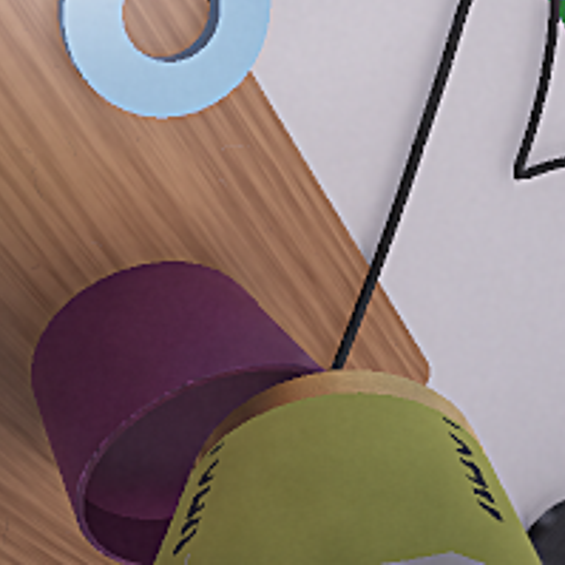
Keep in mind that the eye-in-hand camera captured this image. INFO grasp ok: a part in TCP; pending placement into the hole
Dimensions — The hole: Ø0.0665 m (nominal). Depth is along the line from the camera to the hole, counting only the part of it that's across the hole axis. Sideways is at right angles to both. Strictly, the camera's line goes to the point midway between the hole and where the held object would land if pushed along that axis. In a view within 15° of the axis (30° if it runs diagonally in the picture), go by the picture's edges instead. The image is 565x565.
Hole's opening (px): (224, 479)
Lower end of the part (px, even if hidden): (337, 492)
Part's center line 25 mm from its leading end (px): (339, 550)
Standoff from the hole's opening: 1.8 cm
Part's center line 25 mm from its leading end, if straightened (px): (398, 559)
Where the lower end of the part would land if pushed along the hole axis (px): (298, 448)
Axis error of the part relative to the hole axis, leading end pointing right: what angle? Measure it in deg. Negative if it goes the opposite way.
18
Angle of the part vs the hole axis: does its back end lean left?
Yes
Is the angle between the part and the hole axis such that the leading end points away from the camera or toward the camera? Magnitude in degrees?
Away, 29°
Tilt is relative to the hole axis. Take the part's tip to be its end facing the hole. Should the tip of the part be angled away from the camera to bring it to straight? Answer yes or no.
no
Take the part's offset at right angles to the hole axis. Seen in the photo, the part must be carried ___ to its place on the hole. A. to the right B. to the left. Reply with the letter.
B
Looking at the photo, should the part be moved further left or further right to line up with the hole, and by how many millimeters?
Further left, 18 mm
